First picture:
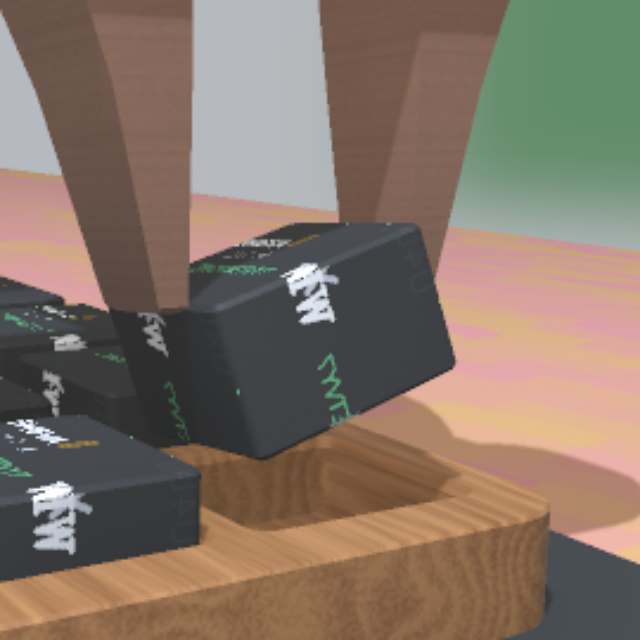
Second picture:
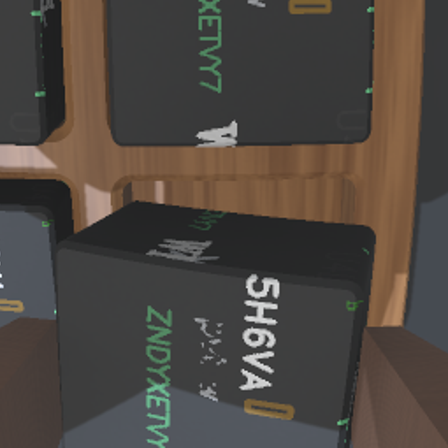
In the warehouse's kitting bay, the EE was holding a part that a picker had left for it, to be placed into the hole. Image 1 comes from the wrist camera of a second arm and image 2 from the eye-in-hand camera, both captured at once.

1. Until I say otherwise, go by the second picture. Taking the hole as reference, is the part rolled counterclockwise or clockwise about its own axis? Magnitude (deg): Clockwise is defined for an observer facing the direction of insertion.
2° clockwise

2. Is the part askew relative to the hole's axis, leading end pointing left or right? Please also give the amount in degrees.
16° right

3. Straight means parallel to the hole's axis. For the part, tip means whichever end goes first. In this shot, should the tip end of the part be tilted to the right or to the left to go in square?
It should be tilted to the left.

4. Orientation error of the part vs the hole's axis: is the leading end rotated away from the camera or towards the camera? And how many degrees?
8° away

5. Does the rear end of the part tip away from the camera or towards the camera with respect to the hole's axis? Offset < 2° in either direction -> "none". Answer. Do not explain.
towards

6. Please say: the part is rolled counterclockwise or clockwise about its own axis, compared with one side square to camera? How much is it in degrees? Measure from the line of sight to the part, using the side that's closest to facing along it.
25° counterclockwise
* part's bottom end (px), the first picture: (300,401)
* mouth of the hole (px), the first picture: (298,477)
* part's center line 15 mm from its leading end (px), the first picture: (273,312)
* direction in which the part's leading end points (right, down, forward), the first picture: [0.26, 0.93, 0.25]
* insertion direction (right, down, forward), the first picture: [-0.04, 0.98, 0.18]
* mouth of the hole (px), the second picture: (239,289)
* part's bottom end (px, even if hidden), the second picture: (241,328)
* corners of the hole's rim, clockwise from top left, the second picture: (120,184), (358,180), (344,373), (133,377)
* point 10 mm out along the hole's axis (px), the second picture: (241,319)
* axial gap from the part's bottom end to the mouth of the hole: 12.7 mm
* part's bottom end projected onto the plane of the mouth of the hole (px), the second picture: (239,289)
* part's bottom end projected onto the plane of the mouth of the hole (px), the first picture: (297,478)
